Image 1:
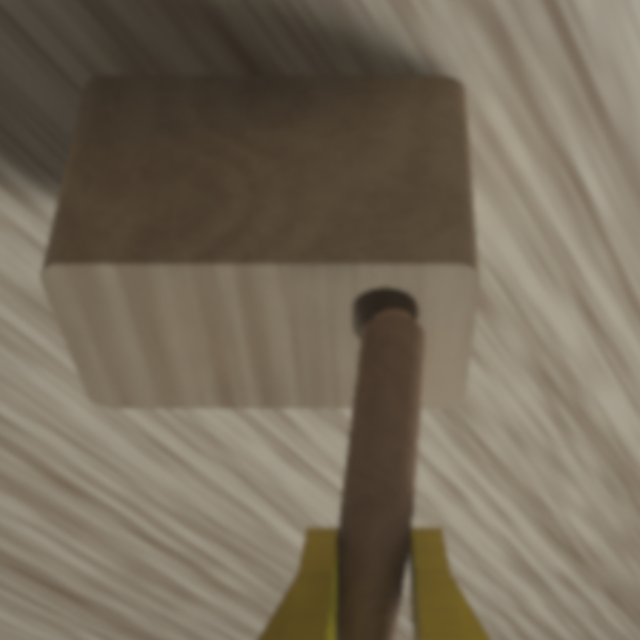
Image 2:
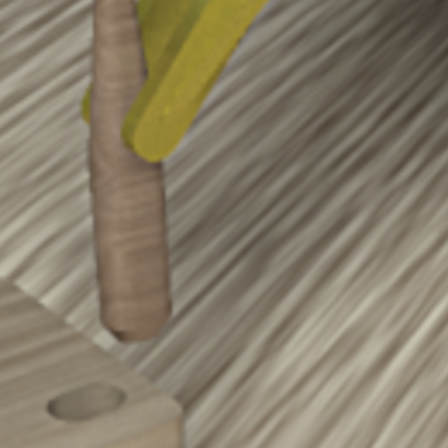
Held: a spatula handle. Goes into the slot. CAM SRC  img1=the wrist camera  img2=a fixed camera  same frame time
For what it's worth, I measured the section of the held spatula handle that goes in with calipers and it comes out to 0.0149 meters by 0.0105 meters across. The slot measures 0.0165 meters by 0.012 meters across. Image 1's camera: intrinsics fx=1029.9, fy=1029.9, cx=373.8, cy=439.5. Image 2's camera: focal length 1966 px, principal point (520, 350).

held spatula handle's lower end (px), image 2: (137, 335)
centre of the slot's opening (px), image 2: (86, 402)
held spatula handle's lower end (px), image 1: (395, 327)
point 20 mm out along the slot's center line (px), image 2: (79, 316)
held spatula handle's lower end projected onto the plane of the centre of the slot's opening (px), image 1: (394, 272)
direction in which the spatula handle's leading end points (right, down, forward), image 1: [0.08, -0.81, 0.58]
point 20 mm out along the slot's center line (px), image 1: (385, 408)
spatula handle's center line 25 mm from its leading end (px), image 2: (129, 220)
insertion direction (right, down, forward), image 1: [0.00, -0.84, 0.54]
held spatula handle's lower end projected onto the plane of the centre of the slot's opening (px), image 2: (141, 386)
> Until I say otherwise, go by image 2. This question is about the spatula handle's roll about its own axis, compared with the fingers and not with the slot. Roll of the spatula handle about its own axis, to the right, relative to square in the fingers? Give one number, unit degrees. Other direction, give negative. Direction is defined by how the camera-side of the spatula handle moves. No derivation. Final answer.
0
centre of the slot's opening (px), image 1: (384, 317)
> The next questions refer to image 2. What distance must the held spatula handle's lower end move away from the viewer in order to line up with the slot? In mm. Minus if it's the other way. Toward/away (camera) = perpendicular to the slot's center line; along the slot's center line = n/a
-4.7
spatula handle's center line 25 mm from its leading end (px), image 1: (383, 451)
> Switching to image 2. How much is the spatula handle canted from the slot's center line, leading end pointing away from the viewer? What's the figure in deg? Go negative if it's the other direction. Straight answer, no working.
-6
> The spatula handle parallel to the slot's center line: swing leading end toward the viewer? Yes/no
no
